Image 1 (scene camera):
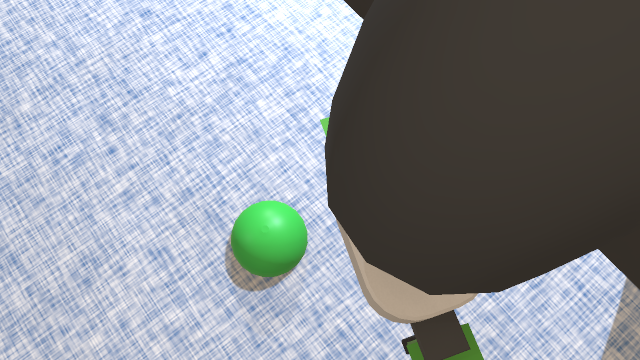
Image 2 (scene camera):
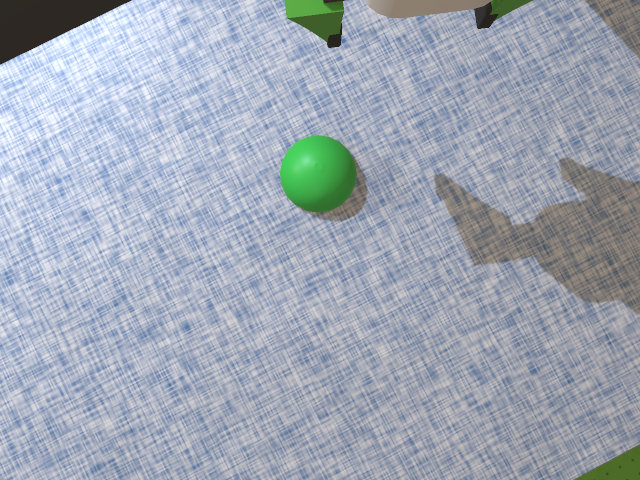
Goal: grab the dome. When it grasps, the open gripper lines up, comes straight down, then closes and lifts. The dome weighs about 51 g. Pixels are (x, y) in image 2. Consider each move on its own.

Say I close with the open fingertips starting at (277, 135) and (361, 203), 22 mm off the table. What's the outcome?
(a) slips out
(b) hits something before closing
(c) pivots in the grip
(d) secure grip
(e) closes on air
a

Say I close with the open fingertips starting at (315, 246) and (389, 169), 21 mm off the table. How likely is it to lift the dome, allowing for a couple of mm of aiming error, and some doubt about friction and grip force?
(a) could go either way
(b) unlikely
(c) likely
b
